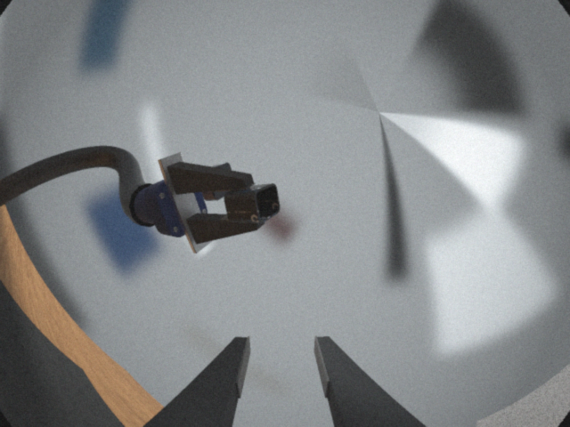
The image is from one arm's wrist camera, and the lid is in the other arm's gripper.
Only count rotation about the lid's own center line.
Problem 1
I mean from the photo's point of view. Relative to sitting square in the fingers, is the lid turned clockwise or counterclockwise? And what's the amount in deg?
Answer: Clockwise, 8°

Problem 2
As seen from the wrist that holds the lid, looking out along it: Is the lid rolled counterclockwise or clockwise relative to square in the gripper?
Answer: Counterclockwise

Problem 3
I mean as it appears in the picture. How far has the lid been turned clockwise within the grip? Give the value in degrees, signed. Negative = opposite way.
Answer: +8
